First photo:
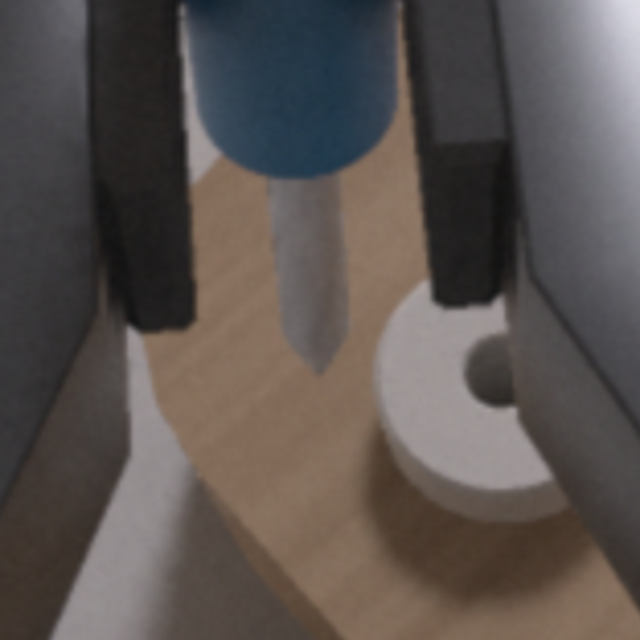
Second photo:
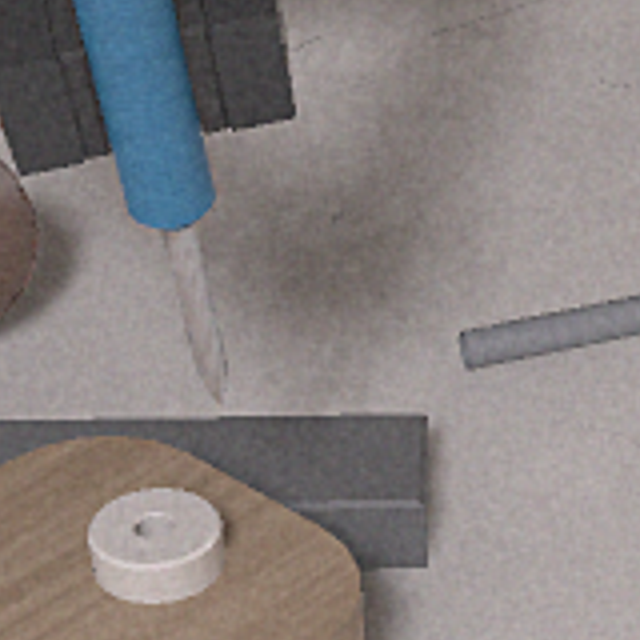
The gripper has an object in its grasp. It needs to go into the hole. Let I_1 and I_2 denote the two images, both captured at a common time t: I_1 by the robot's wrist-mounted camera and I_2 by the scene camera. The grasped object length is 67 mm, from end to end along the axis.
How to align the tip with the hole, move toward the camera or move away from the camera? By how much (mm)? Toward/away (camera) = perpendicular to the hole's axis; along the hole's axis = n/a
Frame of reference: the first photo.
1 mm away

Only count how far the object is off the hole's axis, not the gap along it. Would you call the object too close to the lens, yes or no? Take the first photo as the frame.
Yes

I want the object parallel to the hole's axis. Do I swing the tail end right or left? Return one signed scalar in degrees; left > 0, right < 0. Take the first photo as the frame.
6.9

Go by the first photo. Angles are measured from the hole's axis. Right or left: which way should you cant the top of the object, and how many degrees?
Left, 6.9 degrees

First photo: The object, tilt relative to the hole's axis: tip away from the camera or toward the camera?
toward

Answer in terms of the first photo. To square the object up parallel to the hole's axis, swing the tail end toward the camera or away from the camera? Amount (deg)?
6.2 degrees toward

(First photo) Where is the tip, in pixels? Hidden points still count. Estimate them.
(319,371)

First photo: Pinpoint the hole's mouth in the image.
(501,372)

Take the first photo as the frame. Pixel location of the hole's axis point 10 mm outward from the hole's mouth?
(486,299)

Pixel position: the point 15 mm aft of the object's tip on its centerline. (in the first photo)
(305,200)

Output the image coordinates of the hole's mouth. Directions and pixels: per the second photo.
(154,525)

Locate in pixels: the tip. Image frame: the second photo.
(221,404)

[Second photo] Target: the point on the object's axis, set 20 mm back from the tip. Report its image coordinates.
(178,226)

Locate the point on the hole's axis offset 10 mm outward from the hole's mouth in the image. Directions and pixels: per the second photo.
(140,435)

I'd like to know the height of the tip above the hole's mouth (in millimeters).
10

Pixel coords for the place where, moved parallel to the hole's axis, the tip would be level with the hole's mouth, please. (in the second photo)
(232,497)

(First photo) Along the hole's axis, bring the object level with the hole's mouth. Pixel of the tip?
(347,442)

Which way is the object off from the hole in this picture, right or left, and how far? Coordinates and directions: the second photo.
Right, 8 mm
